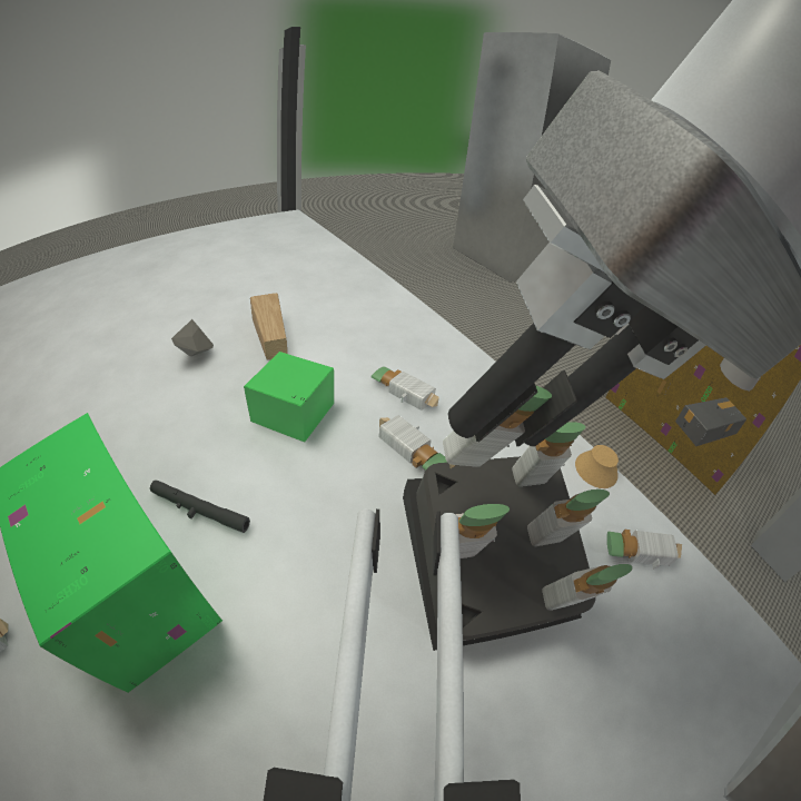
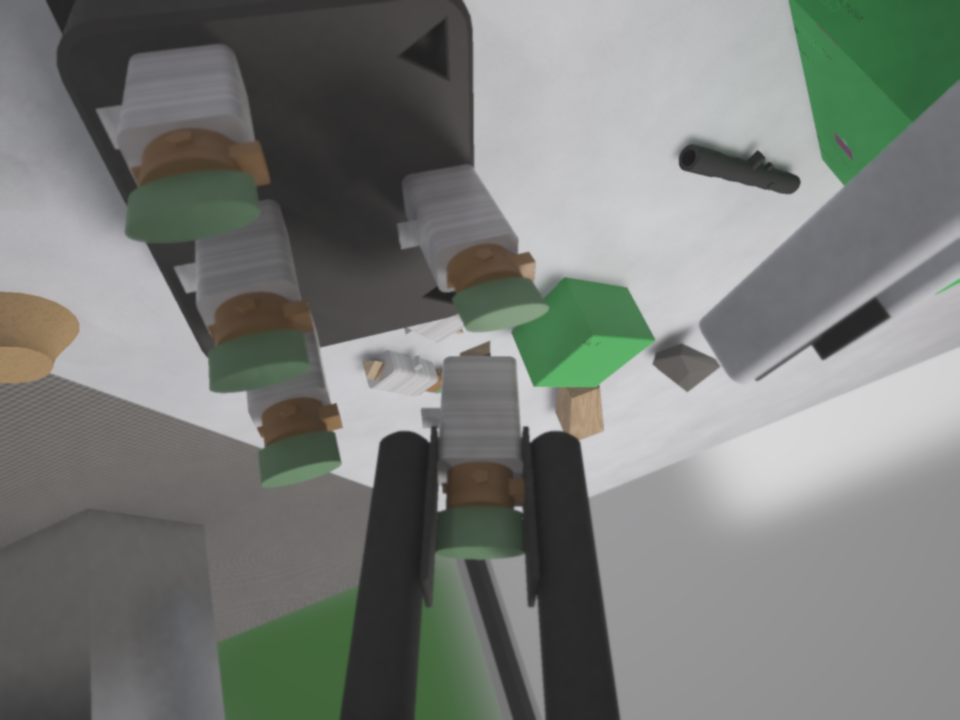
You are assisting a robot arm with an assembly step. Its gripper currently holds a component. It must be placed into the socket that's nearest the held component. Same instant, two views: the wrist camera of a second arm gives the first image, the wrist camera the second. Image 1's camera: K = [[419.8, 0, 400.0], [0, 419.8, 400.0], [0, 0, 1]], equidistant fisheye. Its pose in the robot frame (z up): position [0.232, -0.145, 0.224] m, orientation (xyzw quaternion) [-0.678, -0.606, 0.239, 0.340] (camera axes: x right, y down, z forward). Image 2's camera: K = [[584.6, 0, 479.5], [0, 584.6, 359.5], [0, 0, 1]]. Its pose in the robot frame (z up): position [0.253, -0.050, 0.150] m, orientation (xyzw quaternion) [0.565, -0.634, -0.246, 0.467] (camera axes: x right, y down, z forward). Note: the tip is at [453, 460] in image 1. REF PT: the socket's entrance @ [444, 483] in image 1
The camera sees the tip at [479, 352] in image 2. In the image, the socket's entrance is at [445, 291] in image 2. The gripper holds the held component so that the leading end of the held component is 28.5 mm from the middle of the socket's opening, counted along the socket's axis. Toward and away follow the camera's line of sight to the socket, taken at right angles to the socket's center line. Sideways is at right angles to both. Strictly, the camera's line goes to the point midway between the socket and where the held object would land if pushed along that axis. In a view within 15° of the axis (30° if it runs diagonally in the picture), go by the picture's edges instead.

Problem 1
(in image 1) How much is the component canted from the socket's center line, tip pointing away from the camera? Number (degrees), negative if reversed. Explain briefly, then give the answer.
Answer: Tip at [453, 460]
10 mm back along its center line: [464, 450]
If it were straight, that would be at [458, 450]
The difference has a component of 3.1 px farther from the camera
At about 1.84 px/mm, that's 3.1 / 1.84 = 1.7 mm
Its tail end leans asin(1.7 / 10) = 10° that way, so its tip points closer to the camera
Answer: -10
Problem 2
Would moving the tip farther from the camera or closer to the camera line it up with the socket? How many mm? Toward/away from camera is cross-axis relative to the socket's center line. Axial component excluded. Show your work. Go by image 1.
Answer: Image 1: tip at [453, 460], socket at [444, 483]
Image 2: tip at [479, 352], socket at [445, 291]
Let g be the gap along the axis, d the offset away from image 1's camera, and s the offset to the right in image 1
s ≈ -1.2 mm
In image 1 it looks 11.8 mm out along the axis: 0.46 g + 0.89 d + 0.01 s = 11.8
In image 2 it looks 19.5 mm out along the axis: 0.68 g + 0.46 d - 0.57 s = 19.5
Solving: g = 28.7 mm, d = -1.6 mm
Answer: 1.6 mm farther
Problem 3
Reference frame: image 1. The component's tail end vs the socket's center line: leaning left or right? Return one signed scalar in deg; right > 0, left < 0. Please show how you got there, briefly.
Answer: Tip at [453, 460]
10 mm back along its center line: [464, 450]
If it were straight, that would be at [458, 450]
The difference has a component of 6.0 px right
At about 2.16 px/mm, that's 6.0 / 2.16 = 2.8 mm
Its tail end leans asin(2.8 / 10) = 16° that way, so its tip points left
Answer: +16
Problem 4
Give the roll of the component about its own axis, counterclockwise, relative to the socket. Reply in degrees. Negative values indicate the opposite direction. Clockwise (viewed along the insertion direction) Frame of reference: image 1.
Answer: 0
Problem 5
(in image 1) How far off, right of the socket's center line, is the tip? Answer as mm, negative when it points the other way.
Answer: -1.2
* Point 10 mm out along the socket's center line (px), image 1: [448, 475]
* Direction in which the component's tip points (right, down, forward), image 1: [-0.44, 0.54, 0.72]
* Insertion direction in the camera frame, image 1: [-0.12, 0.57, 0.81]
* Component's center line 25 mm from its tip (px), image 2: [479, 422]
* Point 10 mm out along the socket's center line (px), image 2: [455, 312]
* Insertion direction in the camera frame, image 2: [-0.32, -0.70, 0.64]
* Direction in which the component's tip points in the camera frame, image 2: [0.00, -0.73, 0.69]
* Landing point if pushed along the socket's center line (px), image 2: [450, 289]
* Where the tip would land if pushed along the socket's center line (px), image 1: [441, 484]
